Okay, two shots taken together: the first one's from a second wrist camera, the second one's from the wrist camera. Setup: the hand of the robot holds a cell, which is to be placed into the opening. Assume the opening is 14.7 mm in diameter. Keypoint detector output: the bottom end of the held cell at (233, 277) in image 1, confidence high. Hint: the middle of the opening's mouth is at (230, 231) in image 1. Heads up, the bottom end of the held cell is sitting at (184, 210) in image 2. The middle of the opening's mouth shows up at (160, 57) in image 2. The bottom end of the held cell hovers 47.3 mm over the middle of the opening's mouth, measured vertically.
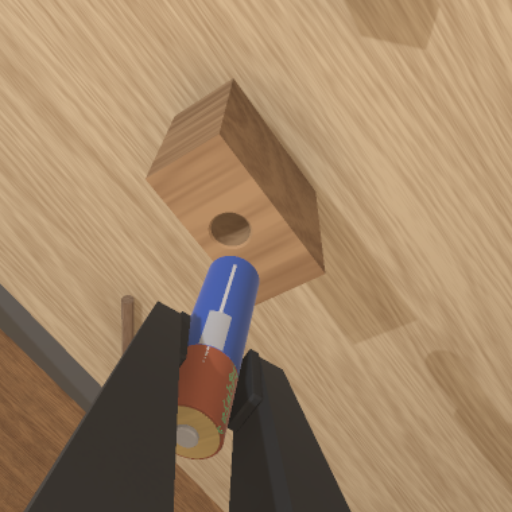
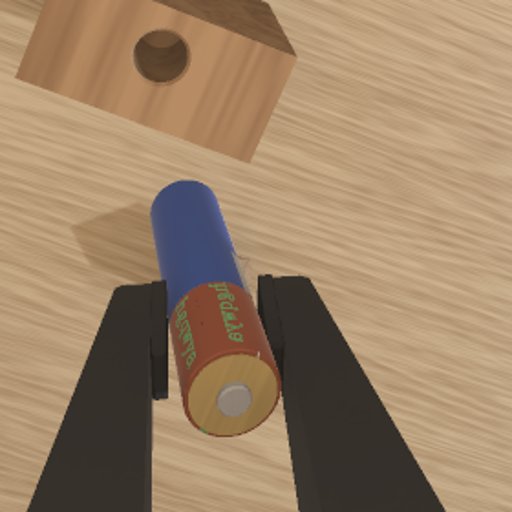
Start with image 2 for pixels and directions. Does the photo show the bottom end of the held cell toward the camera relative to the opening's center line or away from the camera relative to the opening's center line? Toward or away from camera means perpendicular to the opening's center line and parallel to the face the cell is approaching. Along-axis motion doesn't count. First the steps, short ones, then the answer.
Image 2: tip at (184, 210), opening at (160, 57)
Image 1: tip at (233, 277), opening at (230, 231)
Let g be the gap along the axis, d the offset away from image 2's camera, and s the offset to the right in image 2
s ≈ 5.5 mm
In image 2 it looks 31.4 mm out along the axis: 0.32 g + 0.95 d - 0.04 s = 31.4
In image 1 it looks 12.2 mm out along the axis: 0.57 g - 0.74 d - 0.35 s = 12.2
Solving: g = 47.3 mm, d = 17.3 mm
Answer: away
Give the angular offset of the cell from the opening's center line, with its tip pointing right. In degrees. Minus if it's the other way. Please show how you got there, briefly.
Tip at (184, 210)
50 mm back along its center line: (233, 395)
If it were straight, that would be at (191, 399)
The difference has a component of 42.2 px right
At about 7.12 px/mm, that's 42.2 / 7.12 = 5.9 mm
Its back end leans asin(5.9 / 50) = 7° that way, so its tip points left
Answer: -7
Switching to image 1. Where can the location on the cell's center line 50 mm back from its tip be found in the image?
(186, 433)
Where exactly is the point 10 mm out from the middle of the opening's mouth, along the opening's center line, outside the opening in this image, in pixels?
(228, 247)
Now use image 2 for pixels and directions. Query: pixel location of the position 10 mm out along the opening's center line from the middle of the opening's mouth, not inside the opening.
(159, 70)
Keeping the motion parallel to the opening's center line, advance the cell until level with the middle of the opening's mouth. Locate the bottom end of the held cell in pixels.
(181, 119)
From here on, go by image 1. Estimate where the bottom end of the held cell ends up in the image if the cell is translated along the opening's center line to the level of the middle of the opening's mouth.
(244, 190)
